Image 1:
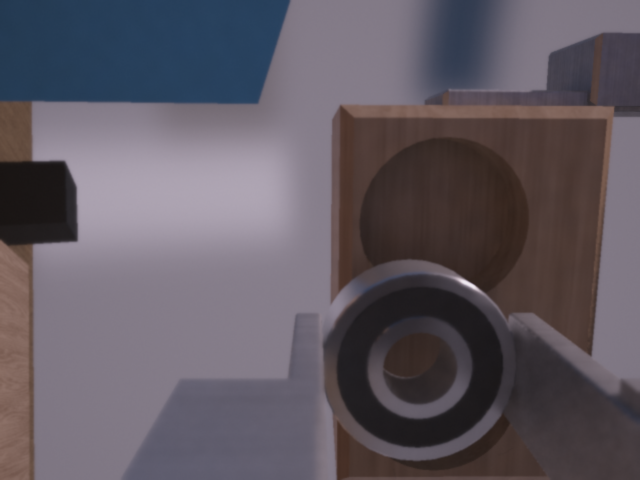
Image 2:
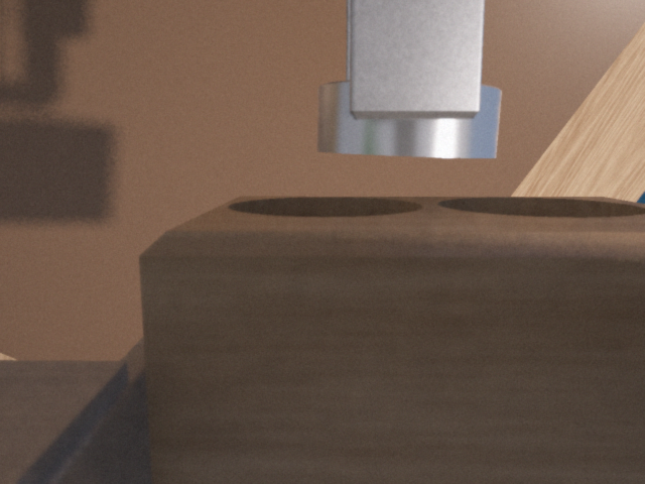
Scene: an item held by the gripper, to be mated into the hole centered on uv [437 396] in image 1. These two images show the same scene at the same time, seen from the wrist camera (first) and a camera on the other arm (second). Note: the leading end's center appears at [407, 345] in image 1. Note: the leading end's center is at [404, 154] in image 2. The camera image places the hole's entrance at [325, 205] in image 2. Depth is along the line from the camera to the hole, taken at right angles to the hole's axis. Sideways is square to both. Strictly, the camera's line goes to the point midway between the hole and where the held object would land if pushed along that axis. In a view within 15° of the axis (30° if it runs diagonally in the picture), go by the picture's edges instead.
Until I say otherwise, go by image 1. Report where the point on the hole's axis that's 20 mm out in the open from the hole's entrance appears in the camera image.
[465, 454]

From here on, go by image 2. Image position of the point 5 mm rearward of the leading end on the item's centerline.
[405, 125]

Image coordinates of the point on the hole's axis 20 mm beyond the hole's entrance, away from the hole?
[325, 78]

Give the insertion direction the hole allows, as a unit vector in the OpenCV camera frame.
[0.00, 0.99, 0.16]

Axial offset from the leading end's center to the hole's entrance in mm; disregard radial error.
8 mm

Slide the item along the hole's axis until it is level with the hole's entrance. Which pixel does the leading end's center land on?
[403, 200]

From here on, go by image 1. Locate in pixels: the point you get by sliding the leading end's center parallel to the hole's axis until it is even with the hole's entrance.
[400, 330]

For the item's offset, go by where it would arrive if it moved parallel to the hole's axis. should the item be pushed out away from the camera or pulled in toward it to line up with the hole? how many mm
pushed out away from the camera, 16 mm

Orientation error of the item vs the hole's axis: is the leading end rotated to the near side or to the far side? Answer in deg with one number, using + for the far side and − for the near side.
1.5

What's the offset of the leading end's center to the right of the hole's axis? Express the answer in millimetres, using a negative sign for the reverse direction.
-1

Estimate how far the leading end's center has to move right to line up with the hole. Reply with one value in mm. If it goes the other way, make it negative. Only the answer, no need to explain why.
1

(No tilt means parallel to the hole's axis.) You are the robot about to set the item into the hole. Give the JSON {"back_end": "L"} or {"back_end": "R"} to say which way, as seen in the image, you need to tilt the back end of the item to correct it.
{"back_end": "L"}

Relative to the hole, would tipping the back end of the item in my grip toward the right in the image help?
No
